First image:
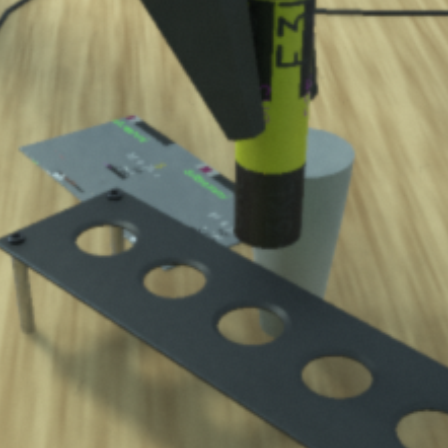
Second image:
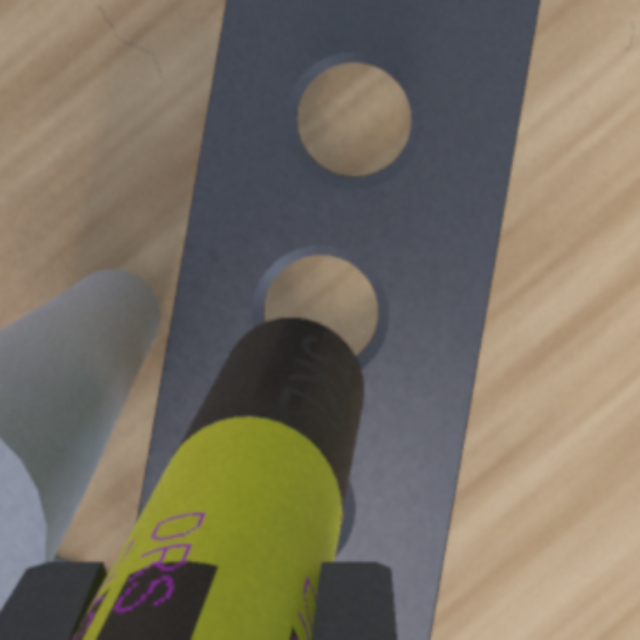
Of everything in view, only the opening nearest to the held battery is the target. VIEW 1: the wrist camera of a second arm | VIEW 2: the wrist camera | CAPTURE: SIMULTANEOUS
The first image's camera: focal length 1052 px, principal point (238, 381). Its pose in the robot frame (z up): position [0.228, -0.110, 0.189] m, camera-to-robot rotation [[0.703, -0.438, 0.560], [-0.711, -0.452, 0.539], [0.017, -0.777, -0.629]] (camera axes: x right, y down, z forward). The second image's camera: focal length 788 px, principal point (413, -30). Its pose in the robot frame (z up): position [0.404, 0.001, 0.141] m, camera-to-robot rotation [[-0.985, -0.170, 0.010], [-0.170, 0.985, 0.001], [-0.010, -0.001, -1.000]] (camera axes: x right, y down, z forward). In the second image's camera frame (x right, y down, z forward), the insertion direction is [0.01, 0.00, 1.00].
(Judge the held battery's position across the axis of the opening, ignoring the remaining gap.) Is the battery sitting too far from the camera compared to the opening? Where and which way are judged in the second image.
No
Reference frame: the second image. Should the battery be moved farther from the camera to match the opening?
Yes
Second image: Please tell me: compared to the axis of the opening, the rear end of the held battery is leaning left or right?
Left
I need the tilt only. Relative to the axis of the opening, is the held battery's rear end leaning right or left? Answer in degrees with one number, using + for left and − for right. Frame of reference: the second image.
2
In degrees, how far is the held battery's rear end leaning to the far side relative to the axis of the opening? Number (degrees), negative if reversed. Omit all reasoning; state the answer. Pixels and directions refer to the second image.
1
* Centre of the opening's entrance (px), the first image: (251, 322)
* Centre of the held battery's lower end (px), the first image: (267, 233)
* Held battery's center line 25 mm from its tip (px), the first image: (270, 147)
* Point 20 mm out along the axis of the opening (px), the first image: (252, 264)
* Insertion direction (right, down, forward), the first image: [-0.02, 0.78, 0.63]
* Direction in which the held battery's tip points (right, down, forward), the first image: [-0.02, 0.80, 0.60]
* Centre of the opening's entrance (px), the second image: (320, 314)
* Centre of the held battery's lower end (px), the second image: (293, 386)
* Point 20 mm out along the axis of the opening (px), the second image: (302, 375)
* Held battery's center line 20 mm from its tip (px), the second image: (255, 493)
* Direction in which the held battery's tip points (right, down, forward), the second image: [0.04, -0.02, 1.00]
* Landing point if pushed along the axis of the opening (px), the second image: (324, 285)
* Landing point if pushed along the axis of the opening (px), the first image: (263, 329)
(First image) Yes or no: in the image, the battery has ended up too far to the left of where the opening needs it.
No
